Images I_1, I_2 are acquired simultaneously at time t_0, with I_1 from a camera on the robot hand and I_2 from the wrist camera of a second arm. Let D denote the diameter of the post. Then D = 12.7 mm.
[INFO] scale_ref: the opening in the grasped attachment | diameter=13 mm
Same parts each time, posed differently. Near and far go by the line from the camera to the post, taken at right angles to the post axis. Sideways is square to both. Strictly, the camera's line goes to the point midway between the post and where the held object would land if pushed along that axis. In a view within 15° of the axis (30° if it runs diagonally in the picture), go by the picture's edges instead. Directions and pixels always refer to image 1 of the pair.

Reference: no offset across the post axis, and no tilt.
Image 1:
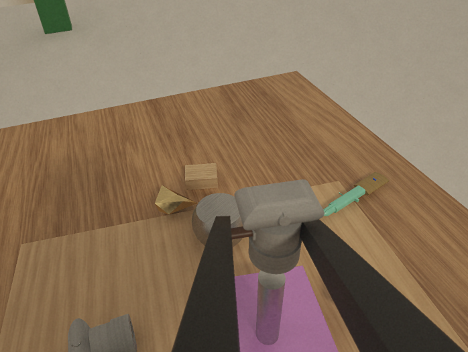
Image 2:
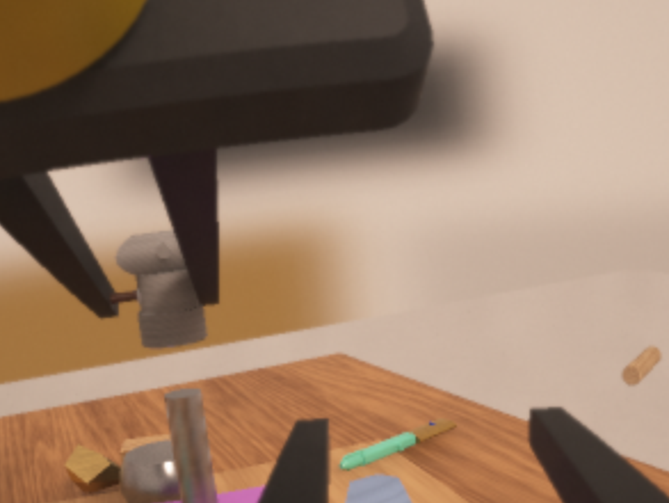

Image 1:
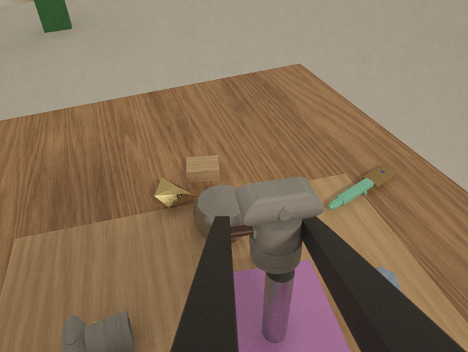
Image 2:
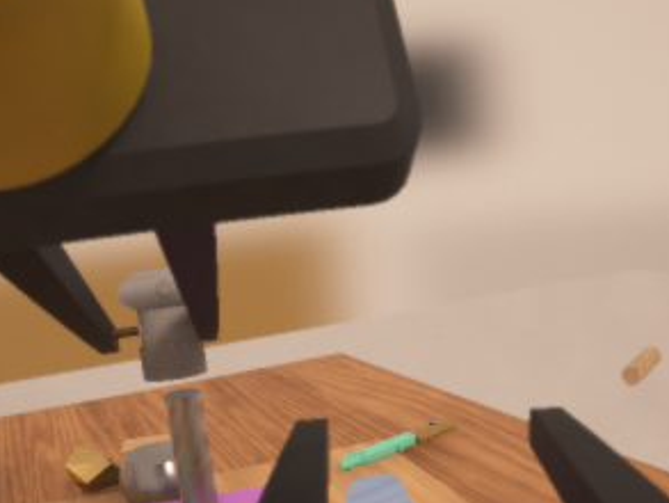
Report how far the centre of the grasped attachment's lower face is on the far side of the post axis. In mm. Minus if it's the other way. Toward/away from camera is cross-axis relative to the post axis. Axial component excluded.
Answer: 4
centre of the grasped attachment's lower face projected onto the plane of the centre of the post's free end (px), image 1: (274,261)

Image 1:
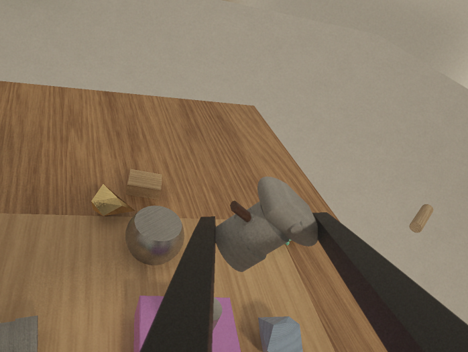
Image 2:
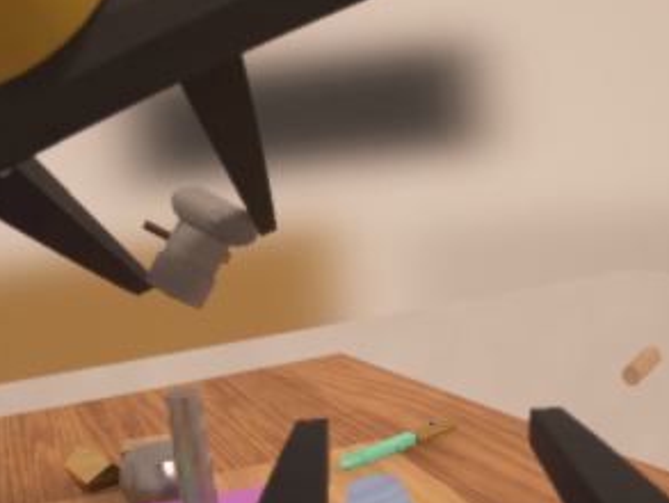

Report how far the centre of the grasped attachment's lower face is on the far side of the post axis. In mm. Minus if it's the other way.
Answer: 8
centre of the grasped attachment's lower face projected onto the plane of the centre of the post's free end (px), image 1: (210,292)

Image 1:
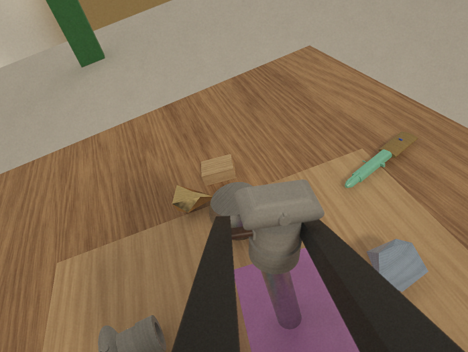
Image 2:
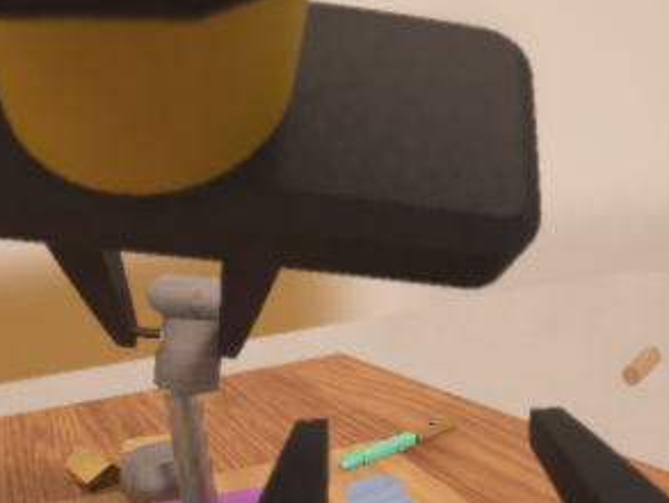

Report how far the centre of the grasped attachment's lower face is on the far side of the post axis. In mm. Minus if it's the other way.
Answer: 0
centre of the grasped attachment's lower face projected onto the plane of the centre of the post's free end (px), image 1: (274,256)

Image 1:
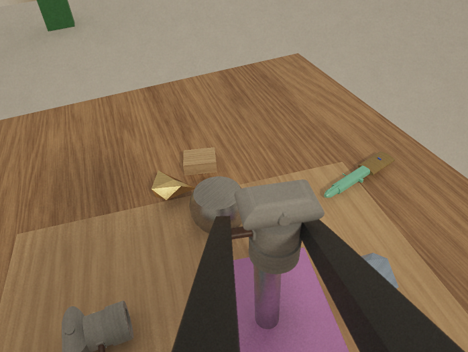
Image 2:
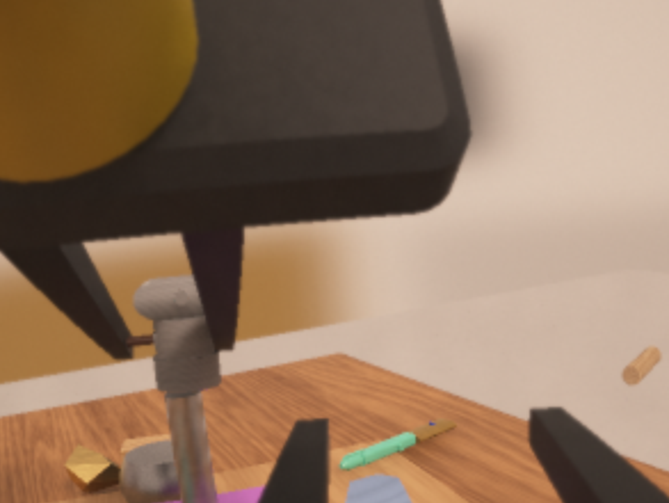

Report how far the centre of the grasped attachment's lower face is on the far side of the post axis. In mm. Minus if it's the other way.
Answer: 0
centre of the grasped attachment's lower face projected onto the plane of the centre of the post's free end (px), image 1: (273,256)

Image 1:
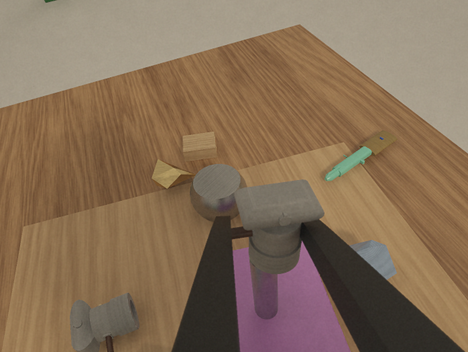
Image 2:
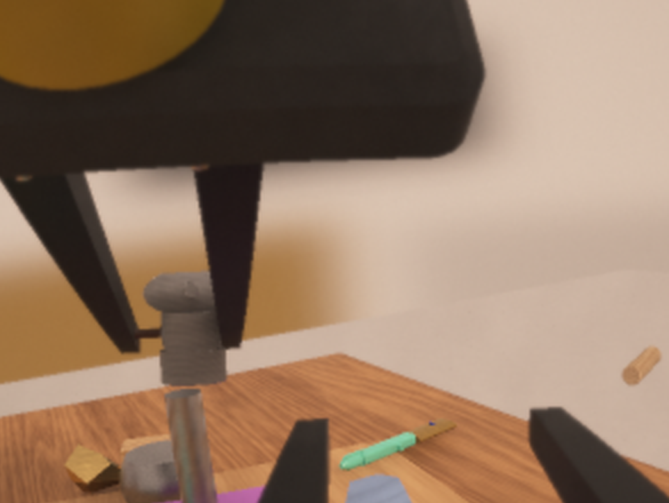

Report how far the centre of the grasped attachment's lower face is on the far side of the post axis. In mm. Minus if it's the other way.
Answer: -1
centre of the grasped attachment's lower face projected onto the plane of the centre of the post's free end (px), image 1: (273,257)
